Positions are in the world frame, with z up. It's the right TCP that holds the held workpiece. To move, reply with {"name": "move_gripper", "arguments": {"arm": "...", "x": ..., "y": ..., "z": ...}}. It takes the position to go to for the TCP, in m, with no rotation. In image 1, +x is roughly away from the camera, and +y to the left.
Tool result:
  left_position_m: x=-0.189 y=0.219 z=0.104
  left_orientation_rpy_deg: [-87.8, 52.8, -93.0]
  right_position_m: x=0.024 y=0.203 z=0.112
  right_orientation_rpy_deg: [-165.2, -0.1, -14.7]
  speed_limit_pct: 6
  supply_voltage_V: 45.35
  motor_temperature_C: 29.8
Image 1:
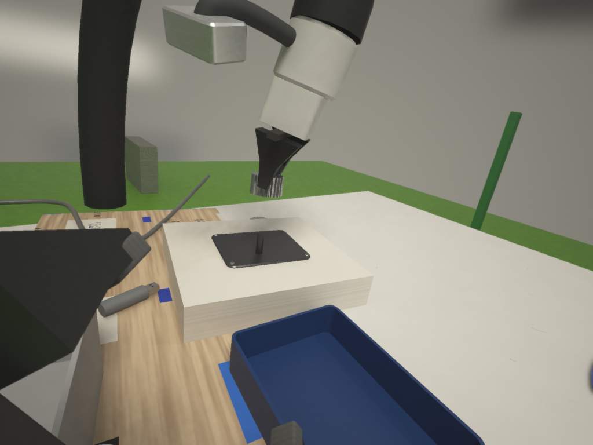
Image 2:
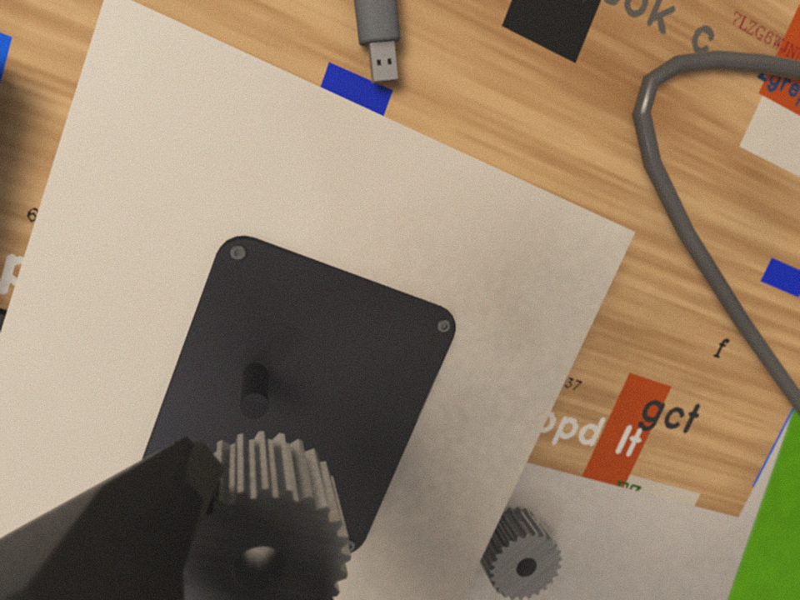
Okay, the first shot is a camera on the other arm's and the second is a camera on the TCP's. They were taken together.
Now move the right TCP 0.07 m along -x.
{"name": "move_gripper", "arguments": {"arm": "right", "x": -0.046, "y": 0.203, "z": 0.112}}
